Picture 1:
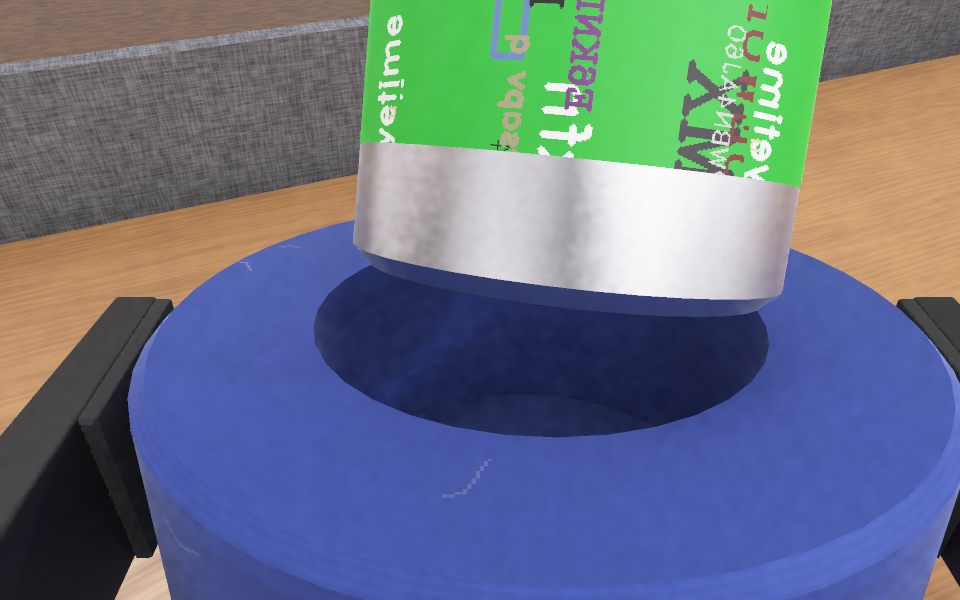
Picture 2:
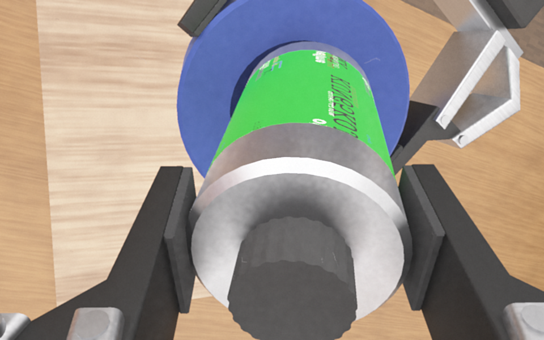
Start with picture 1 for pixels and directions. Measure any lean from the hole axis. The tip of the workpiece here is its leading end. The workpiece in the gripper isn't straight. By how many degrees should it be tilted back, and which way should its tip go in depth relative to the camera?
16°, tip away from the camera
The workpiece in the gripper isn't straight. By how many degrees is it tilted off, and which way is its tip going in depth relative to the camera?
16°, tip toward the camera
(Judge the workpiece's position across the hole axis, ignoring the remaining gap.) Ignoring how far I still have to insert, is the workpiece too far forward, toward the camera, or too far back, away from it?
It's too far forward.
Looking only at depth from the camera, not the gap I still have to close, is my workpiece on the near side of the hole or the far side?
It's on the near side.
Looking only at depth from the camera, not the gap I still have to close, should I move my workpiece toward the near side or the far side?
Toward the far side.
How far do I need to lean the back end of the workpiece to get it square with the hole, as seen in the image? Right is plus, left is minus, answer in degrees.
-4°
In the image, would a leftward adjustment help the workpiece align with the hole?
Yes
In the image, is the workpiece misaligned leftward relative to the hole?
No
